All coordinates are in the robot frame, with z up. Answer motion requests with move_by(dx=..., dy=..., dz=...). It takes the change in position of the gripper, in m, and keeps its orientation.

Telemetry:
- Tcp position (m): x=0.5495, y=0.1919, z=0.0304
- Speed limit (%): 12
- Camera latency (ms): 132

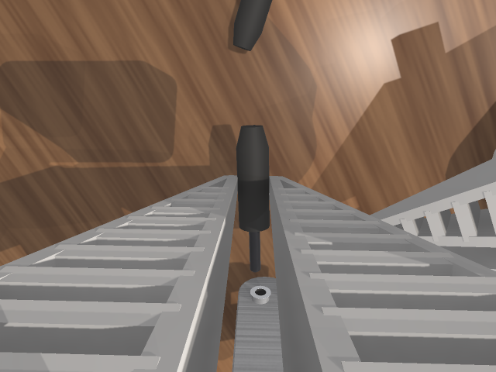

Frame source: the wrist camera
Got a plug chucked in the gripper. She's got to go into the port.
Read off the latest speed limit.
12%
